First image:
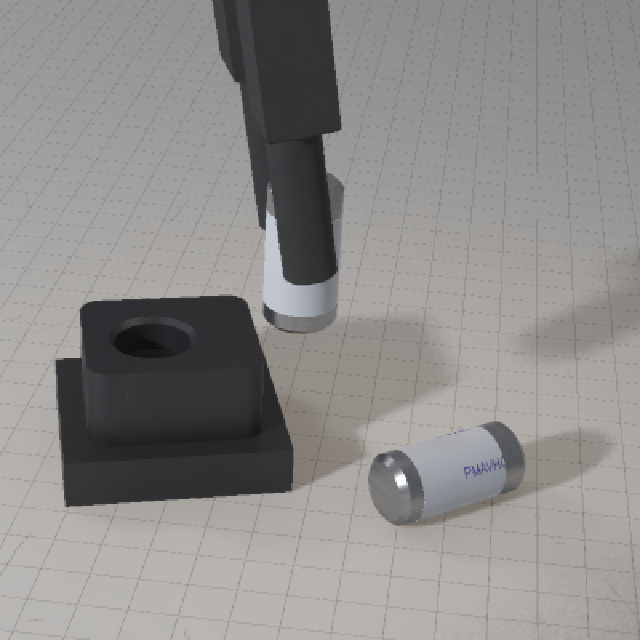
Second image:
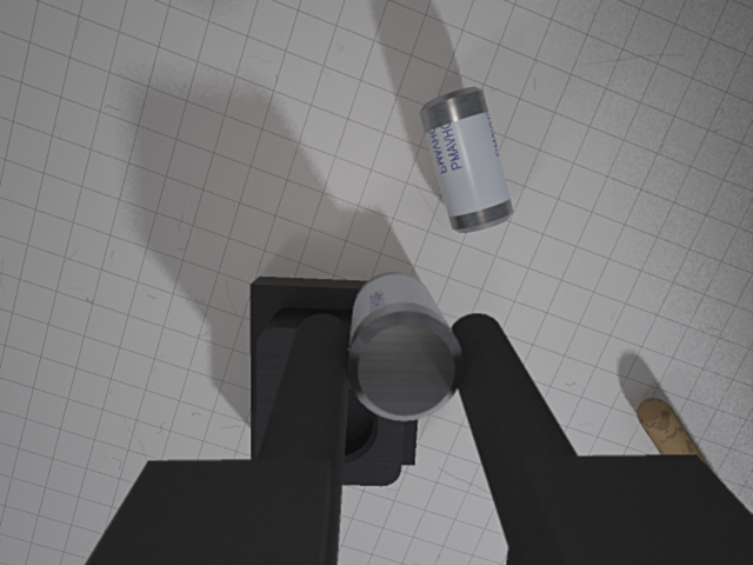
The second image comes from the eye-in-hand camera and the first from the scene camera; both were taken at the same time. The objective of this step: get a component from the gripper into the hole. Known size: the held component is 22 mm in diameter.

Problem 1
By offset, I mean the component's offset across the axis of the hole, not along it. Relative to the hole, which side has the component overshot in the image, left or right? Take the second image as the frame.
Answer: Right
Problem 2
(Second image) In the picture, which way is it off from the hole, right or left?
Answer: right
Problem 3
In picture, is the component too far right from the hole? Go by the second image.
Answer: Yes
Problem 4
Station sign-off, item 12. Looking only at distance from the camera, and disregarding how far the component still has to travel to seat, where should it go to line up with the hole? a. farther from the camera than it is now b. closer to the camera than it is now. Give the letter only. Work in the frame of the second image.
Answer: a
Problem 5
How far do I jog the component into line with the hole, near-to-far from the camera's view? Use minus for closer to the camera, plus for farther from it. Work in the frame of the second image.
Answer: +42 mm
